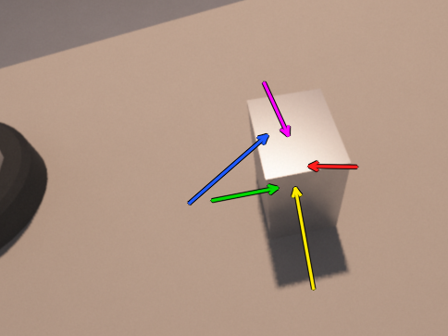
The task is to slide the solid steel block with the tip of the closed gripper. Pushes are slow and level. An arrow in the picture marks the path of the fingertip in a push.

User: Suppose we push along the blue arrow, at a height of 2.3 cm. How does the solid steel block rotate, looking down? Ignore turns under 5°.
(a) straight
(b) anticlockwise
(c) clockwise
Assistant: c
